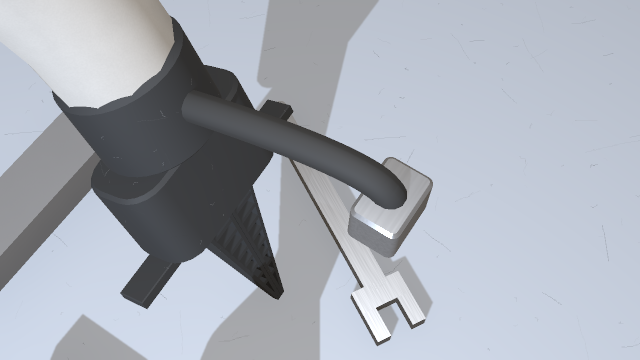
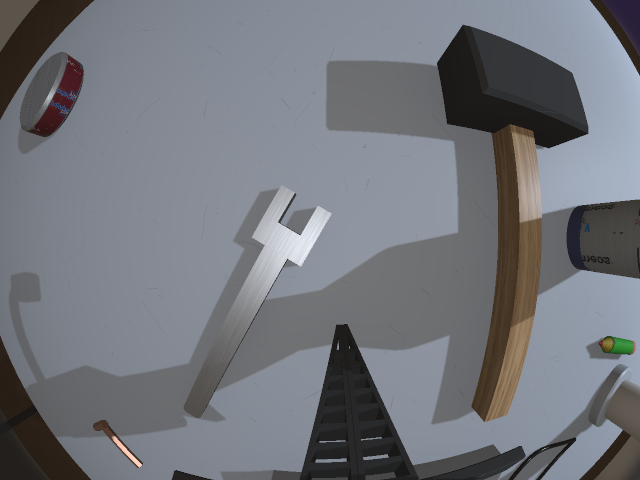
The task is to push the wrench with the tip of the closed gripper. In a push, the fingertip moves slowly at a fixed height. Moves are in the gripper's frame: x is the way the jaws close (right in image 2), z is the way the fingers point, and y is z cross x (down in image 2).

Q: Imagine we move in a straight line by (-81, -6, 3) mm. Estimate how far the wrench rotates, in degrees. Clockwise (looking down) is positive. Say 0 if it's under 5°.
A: 0

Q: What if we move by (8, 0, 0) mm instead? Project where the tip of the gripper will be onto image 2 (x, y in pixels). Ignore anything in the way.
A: (356, 326)
